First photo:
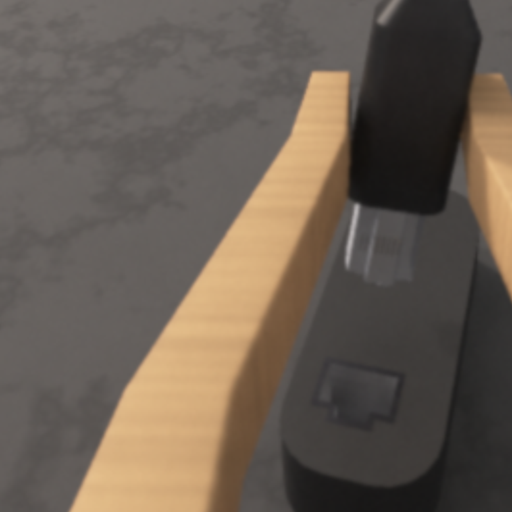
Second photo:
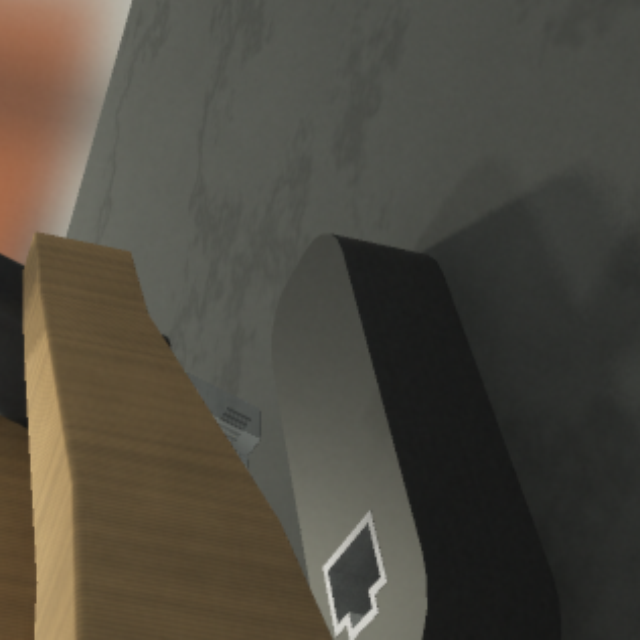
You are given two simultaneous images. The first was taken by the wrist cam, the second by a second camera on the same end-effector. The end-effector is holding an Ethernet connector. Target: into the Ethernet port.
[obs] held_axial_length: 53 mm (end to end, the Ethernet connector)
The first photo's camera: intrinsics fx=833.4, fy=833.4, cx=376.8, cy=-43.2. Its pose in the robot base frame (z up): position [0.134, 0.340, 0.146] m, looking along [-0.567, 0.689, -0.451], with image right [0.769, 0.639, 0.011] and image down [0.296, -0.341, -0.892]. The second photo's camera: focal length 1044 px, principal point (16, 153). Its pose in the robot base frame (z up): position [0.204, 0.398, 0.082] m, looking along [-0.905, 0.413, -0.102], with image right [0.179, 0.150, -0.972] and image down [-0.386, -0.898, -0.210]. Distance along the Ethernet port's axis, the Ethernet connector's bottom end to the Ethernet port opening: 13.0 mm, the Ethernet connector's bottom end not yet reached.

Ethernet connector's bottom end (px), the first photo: (378, 266)
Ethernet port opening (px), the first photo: (358, 388)
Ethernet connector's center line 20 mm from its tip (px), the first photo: (398, 165)
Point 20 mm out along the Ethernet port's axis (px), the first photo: (358, 306)
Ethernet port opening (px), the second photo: (353, 573)
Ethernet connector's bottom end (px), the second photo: (240, 454)
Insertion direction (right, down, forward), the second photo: [0.97, 0.21, 0.10]
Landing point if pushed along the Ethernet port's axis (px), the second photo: (331, 471)
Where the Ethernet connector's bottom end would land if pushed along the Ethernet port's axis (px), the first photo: (377, 317)
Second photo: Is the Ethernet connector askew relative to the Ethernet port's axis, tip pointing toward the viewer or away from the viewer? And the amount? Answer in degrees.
3.5° toward
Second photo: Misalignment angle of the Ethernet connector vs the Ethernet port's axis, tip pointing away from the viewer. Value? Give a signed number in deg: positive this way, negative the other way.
-3.5
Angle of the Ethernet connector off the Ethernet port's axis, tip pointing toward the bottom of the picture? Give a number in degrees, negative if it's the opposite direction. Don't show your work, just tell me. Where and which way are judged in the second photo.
15.9
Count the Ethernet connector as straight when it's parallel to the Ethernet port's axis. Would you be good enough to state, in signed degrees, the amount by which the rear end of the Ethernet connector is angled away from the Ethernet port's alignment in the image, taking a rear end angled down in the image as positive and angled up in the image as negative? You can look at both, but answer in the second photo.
-15.9°
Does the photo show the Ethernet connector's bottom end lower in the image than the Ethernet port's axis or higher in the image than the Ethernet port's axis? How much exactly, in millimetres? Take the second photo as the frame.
12.2 mm higher
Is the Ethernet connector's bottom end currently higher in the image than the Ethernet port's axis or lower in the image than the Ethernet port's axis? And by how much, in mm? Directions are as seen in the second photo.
12.2 mm higher
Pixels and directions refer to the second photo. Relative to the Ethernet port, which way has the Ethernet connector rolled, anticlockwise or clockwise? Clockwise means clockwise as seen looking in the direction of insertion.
Anticlockwise
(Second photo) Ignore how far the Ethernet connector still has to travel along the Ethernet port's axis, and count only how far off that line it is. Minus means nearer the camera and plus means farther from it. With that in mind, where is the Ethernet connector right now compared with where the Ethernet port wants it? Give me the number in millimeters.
+8.7 mm
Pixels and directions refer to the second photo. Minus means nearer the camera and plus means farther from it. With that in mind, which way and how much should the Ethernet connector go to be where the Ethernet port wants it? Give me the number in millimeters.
-8.7 mm
